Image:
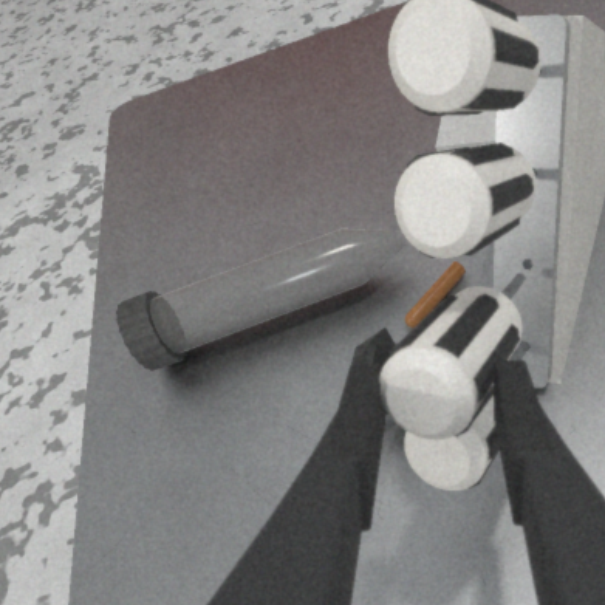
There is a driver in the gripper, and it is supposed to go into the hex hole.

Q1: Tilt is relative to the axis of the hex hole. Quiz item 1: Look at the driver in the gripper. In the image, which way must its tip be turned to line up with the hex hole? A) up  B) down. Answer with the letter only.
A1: B
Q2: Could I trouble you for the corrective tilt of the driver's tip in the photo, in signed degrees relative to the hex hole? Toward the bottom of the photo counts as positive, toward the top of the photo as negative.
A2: +4°
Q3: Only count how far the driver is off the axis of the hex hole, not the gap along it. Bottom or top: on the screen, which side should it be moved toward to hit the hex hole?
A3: top
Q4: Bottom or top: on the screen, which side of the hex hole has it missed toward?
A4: bottom
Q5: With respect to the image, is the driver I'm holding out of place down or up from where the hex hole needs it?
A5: down
